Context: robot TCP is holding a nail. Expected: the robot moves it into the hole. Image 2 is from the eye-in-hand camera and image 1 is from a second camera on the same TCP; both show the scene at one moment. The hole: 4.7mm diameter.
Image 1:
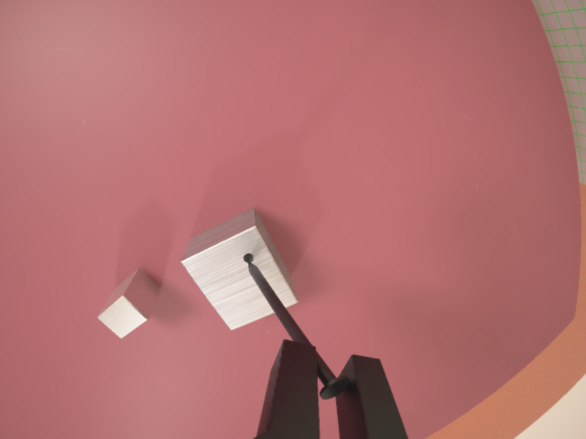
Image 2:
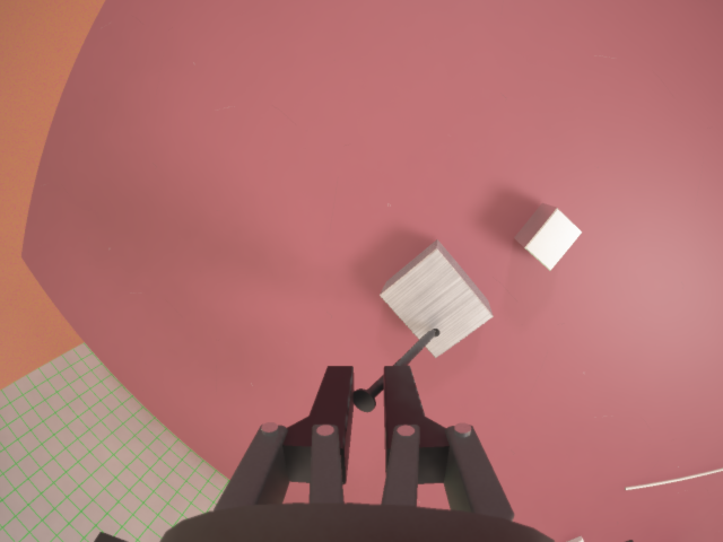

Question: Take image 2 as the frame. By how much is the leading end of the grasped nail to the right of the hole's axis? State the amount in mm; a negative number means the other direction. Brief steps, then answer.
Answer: Tip at (435, 329), hole at (435, 332)
Gap along the axis ≈ 0.3 mm
Pushed straight in, it lands at (435, 329)
Its miss has a component of 0.5 px left
Scale that way ≈ 2.0 px/mm
Offset = 0.5 / 2.0 = 0.2 mm
=> -0.2

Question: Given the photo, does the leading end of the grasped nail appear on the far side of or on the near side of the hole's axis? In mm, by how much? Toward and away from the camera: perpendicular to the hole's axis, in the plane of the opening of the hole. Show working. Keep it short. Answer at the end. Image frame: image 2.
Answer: Image 2: tip at (435, 329), hole at (435, 332)
Image 1: tip at (248, 261), hole at (248, 258)
Let g be the gap along the axis, d the offset away from image 2's camera, and s the offset to the right in image 2
s ≈ -0.3 mm
In image 2 it looks -1.4 mm out along the axis: 0.41 g + 0.91 d = -1.4
In image 1 it looks 1.6 mm out along the axis: 0.47 g - 0.85 d - 0.23 s = 1.6
Solving: g = 0.3 mm, d = -1.7 mm
=> Near side, 1.7 mm

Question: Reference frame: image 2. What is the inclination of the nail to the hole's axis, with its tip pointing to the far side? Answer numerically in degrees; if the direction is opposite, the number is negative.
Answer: 0

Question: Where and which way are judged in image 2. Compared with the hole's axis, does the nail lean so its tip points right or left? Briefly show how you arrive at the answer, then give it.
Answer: Tip at (435, 329)
50 mm back along its center line: (388, 377)
If it were straight, that would be at (431, 383)
The difference has a component of 43.7 px left
At about 2.63 px/mm, that's 43.7 / 2.63 = 16.6 mm
Its tail end leans asin(16.6 / 50) = 19° that way, so its tip points right
=> Right
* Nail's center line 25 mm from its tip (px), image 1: (271, 297)
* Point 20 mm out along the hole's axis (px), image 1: (249, 283)
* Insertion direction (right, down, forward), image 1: [-0.14, -0.35, 0.93]
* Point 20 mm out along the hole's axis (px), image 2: (434, 350)
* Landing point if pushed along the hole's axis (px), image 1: (248, 261)

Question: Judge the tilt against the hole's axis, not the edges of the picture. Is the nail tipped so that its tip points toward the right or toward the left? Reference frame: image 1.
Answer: Its tip points toward the left.
